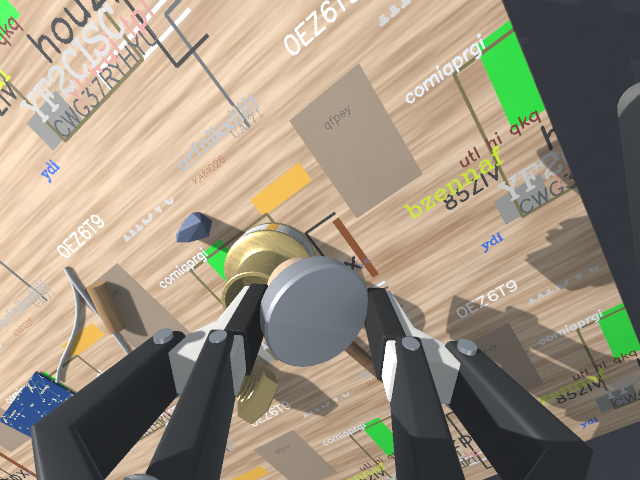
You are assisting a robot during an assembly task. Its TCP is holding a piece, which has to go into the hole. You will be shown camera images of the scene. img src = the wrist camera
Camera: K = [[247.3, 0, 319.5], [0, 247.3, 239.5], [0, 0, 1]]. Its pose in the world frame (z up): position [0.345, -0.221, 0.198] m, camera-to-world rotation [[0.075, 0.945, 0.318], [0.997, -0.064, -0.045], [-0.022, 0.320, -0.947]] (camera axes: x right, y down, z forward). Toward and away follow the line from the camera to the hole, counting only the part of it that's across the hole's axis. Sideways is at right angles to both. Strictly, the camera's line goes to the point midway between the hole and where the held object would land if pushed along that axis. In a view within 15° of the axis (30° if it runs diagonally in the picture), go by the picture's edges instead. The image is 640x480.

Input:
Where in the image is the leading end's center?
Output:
(296, 285)

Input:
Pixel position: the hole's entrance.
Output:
(255, 303)

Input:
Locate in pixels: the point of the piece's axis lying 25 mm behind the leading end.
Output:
(319, 315)

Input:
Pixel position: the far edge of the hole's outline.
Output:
(247, 327)

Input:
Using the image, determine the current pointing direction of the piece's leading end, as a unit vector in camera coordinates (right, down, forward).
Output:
[-0.42, -0.28, 0.86]

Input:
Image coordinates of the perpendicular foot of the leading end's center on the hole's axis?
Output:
(252, 310)

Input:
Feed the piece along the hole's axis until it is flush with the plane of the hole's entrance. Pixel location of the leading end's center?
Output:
(298, 279)

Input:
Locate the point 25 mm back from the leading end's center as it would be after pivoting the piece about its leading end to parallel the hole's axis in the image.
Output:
(288, 320)

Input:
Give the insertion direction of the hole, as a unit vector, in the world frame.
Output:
[0.00, 0.00, -1.00]

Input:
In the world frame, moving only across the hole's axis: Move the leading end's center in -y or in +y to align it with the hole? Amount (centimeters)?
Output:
-y, 2.2 cm

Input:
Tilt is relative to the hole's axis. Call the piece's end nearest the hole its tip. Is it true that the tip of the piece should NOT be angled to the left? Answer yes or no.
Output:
yes

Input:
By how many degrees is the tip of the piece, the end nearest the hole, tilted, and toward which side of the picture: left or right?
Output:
24° to the left

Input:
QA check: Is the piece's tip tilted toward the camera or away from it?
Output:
The tip is tilted 11° away from the camera.

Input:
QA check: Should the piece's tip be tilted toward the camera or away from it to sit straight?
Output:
The tip should be tilted 11° toward the camera.

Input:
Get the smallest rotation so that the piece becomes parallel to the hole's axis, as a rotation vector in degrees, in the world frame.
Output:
[26, -1, 0]

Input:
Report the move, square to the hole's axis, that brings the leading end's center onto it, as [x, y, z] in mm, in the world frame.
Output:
[12.0, -22.4, 0.0]

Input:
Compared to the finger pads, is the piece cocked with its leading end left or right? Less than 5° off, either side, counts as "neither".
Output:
Left

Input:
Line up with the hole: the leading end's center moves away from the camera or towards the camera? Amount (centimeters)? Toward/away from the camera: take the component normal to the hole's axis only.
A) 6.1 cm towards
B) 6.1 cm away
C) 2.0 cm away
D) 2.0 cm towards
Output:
C
